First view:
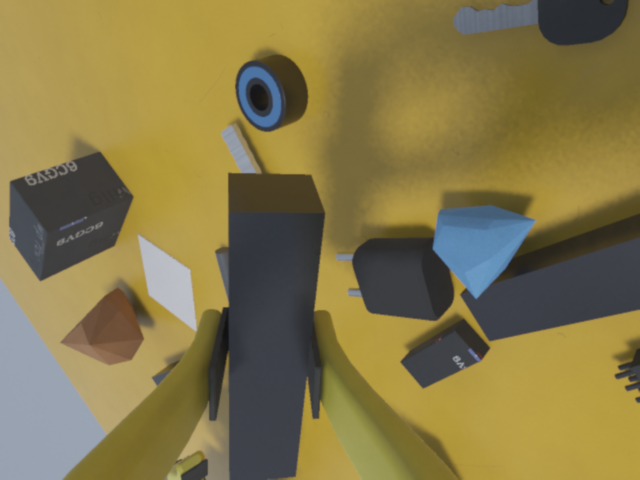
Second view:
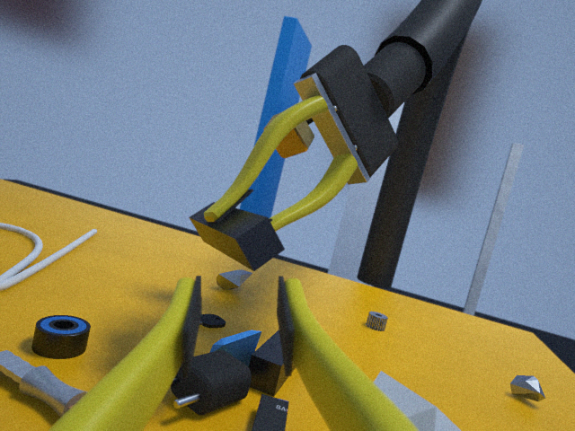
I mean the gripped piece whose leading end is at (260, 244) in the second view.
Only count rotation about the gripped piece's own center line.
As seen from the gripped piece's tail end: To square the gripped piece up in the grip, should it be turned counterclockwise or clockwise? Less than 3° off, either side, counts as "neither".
Clockwise

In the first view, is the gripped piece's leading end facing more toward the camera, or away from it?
Away

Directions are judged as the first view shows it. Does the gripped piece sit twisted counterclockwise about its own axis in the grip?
Yes

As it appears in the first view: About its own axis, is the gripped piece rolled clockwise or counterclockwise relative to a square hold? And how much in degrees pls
Counterclockwise, 5°

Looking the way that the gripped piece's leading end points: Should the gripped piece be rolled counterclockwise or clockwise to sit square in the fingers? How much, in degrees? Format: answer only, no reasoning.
Clockwise, 5°

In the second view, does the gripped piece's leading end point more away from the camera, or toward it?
Toward
